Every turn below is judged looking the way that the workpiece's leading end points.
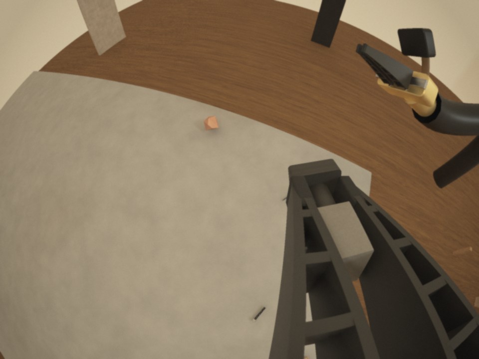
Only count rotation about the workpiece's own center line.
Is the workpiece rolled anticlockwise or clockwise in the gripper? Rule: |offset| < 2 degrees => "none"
Anticlockwise
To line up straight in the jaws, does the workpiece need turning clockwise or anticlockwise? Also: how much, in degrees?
Clockwise, 12 degrees
